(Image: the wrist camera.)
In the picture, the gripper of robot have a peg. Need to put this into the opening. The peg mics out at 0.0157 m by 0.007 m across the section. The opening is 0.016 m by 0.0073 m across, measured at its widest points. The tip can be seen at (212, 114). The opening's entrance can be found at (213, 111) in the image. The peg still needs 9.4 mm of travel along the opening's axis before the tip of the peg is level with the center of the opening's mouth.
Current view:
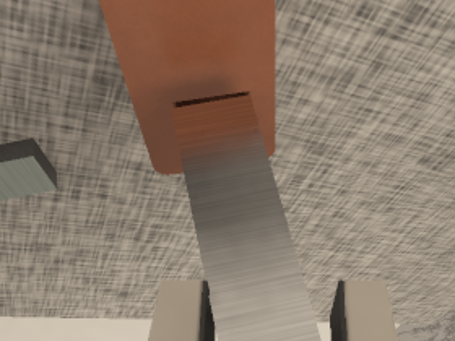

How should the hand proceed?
Swing the peg's rear end 2° left, pivoting on its tip. Shift the peg 8 mm to the far side. Then push it straight in.
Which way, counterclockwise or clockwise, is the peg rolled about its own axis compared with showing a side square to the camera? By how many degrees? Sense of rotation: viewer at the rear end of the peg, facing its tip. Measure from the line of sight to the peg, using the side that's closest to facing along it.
Clockwise, 4°
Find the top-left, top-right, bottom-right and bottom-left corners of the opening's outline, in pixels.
(175, 103), (248, 93), (250, 118), (180, 128)
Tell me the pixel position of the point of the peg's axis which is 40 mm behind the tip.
(255, 290)
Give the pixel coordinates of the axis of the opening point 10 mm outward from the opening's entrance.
(220, 145)
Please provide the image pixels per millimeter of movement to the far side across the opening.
3.4
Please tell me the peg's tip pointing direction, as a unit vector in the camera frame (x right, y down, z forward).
[-0.23, -0.89, 0.40]
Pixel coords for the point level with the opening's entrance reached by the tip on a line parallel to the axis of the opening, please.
(206, 81)
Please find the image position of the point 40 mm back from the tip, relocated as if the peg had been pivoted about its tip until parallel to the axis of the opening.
(246, 289)
